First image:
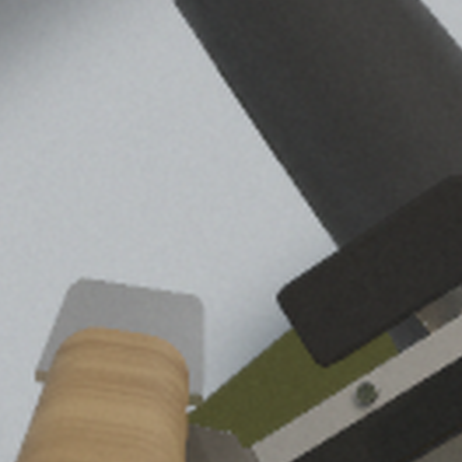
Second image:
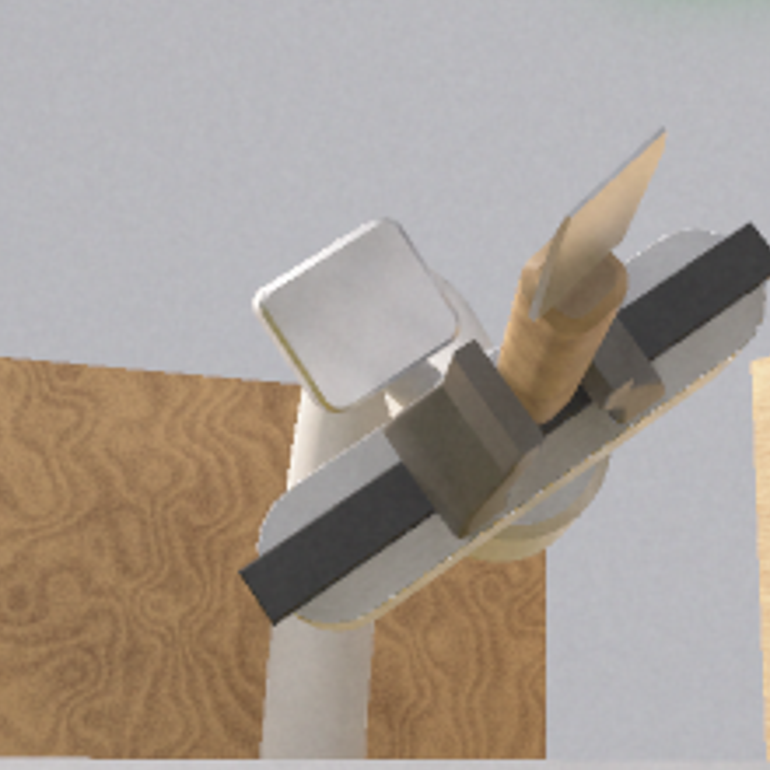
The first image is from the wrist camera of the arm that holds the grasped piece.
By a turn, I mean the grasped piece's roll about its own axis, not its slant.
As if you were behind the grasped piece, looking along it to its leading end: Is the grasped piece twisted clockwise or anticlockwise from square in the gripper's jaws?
clockwise

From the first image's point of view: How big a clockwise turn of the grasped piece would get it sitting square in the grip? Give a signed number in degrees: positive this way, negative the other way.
-9

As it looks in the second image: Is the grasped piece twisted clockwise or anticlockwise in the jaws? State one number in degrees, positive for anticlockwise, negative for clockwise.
9

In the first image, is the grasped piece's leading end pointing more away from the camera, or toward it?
away

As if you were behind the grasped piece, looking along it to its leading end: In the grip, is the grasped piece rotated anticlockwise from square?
no
